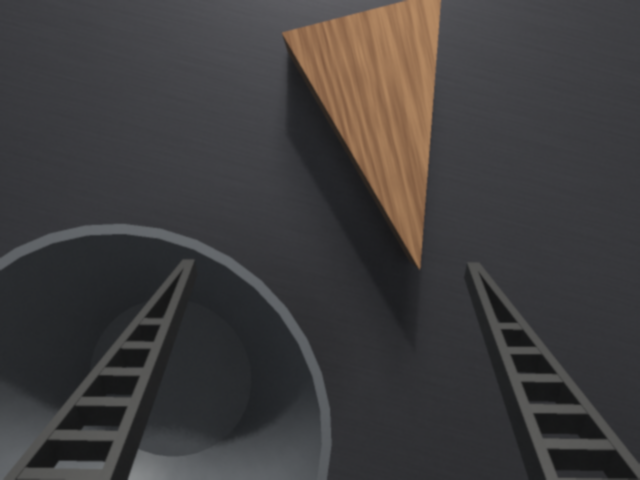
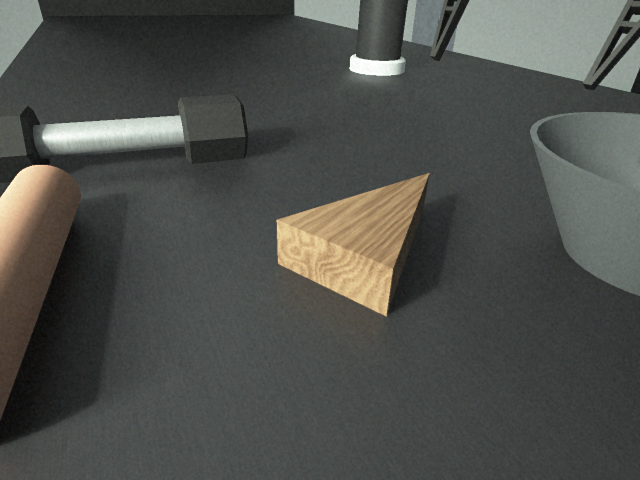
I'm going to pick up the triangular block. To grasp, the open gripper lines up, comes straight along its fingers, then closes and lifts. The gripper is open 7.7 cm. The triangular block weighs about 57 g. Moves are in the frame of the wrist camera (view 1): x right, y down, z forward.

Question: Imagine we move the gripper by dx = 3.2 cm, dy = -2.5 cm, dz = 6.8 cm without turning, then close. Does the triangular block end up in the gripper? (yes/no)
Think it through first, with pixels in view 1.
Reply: Open fingertips: [311, 200] and [496, 201]
Their height above the table: 2.4 cm
Way in: clear.
The fingers overlap it by 0.5 cm from their tips.
Width at the pads: 1.9 cm
Once gripped, the pads press on it about 15° from head-on.
Weight: about 57 g
Center of mass: [378, 106]
The pads can hold that.
Answer: yes
